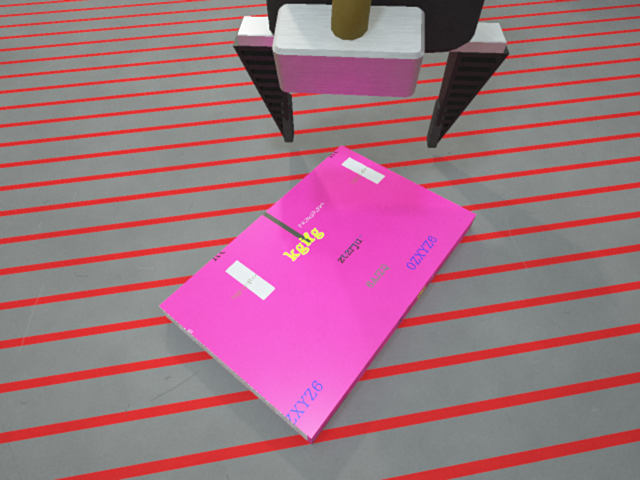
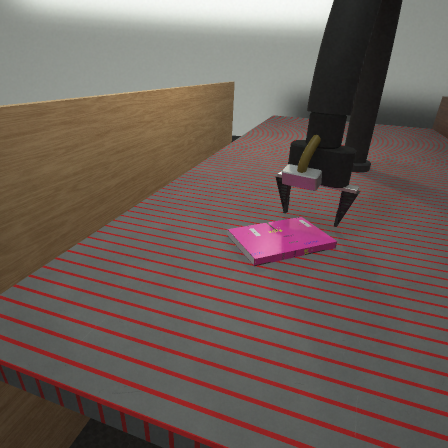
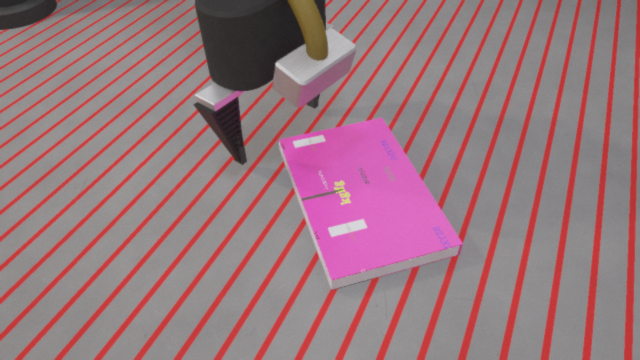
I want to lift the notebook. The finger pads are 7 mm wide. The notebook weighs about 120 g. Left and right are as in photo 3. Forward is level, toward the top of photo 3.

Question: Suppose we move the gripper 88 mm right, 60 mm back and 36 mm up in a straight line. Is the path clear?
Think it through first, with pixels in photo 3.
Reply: Path of the gripper's tip: [278, 131] to [397, 144]
Height above the table: 7 mm to 43 mm
Nothing is in the way.
Answer: Yes.
